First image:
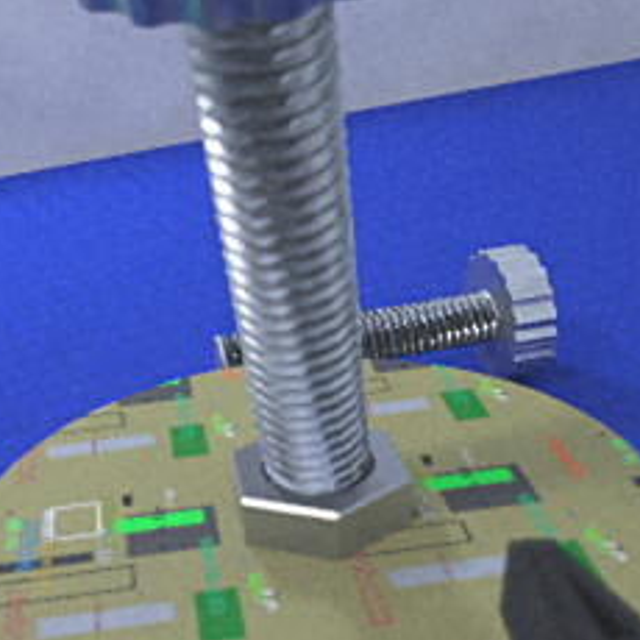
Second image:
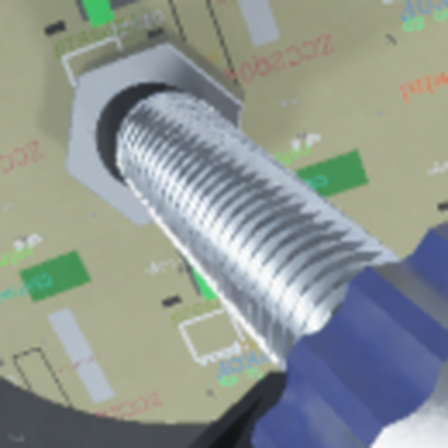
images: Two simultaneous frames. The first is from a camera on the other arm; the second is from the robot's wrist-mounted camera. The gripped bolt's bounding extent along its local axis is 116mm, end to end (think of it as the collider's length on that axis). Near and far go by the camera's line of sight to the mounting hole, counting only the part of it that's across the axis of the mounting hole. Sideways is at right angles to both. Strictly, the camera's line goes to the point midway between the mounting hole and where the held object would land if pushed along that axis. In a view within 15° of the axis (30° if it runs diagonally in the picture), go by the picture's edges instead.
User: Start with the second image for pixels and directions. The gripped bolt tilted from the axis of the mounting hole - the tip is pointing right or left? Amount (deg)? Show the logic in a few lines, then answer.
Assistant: Tip at (166, 143)
50 mm back along its center line: (270, 246)
If it were straight, that would be at (140, 267)
The difference has a component of 122.8 px right
At about 7.27 px/mm, that's 122.8 / 7.27 = 16.9 mm
Its rear end leans asin(16.9 / 50) = 20° that way, so its tip points left
So: 20° left
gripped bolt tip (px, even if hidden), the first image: (316, 454)
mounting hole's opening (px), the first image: (318, 463)
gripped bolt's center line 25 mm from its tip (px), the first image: (303, 361)
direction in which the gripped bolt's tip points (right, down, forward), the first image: [0.14, 0.66, 0.73]
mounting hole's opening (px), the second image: (152, 138)
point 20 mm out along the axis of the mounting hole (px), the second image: (141, 178)
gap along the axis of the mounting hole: 3.8 mm
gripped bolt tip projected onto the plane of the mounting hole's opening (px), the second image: (168, 136)
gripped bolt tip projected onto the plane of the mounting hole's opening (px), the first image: (317, 472)
